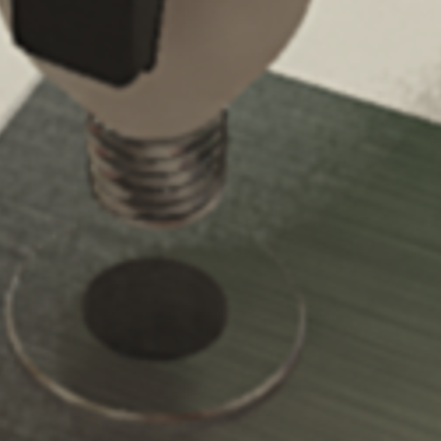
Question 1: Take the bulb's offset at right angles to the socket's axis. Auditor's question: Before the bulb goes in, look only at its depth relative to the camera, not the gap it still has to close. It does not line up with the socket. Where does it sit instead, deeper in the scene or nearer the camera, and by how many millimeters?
Deeper in the scene, 2.4 mm
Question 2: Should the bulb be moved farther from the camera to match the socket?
No
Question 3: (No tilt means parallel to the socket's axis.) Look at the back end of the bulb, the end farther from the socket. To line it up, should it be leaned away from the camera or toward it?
Away
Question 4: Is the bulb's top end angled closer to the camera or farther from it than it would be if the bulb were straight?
It's angled closer to the camera.
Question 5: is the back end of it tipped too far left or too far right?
left
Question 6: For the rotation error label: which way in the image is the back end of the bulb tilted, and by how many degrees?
Left, 3°
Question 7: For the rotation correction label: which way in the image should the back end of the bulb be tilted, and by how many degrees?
Right, 3°
